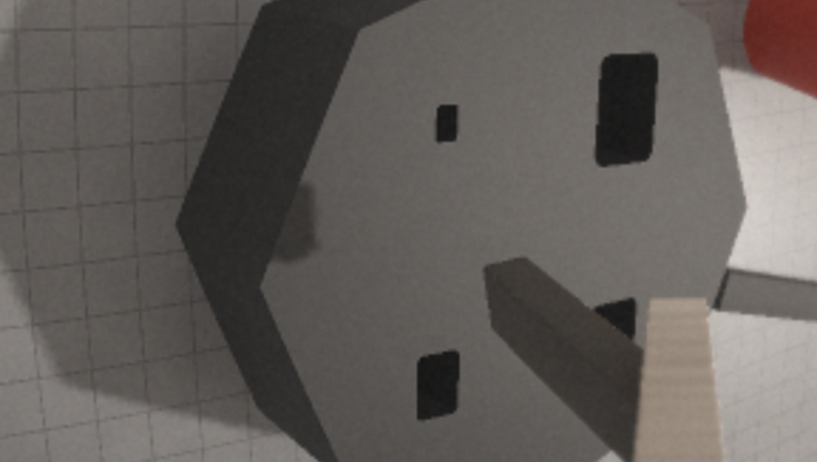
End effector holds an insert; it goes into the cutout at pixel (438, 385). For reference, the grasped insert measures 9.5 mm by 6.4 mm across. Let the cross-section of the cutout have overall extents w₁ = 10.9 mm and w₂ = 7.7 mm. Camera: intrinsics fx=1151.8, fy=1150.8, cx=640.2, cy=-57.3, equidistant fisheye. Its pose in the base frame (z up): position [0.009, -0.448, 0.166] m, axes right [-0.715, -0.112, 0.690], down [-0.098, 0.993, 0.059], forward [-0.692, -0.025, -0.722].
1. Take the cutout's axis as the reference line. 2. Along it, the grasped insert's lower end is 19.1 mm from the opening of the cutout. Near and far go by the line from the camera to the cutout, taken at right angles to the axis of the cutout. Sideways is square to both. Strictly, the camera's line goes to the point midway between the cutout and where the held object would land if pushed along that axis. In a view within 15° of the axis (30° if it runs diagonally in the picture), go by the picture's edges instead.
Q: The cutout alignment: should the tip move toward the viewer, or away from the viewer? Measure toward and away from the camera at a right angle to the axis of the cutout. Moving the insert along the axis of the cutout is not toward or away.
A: Away
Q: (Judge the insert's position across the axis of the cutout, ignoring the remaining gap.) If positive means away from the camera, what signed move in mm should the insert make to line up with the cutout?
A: +13.5 mm
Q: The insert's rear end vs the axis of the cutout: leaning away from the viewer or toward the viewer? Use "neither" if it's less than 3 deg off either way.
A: Toward
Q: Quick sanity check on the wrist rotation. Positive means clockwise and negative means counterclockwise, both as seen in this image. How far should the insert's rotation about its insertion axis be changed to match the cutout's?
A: 10°
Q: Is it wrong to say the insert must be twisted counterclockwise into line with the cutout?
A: Yes
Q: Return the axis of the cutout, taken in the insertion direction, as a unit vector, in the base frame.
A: [0.00, 0.00, -1.00]
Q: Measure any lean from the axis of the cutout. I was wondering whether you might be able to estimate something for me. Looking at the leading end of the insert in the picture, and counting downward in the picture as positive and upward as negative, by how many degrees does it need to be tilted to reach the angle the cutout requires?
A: +9°
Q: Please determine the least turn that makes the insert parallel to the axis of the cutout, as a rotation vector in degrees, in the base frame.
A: [1, -18, 0]
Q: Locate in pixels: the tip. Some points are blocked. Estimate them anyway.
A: (509, 293)
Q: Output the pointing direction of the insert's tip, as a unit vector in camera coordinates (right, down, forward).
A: [-0.44, -0.04, 0.90]
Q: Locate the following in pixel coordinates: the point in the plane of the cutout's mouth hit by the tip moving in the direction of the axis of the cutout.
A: (429, 255)
